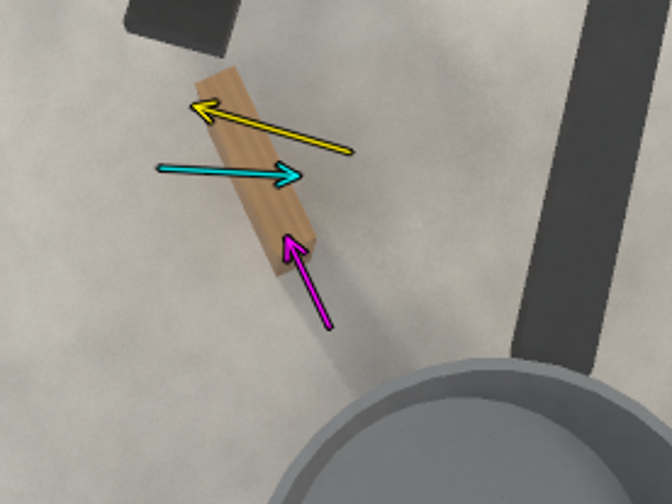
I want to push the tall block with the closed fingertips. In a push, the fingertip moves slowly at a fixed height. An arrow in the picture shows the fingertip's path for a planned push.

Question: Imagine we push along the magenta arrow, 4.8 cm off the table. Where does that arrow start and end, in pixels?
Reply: From (329, 327) to (287, 238)

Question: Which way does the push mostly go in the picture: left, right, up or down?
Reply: up

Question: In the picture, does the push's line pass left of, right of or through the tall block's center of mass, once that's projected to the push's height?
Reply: Through it

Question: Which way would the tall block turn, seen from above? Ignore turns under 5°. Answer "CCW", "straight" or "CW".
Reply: straight
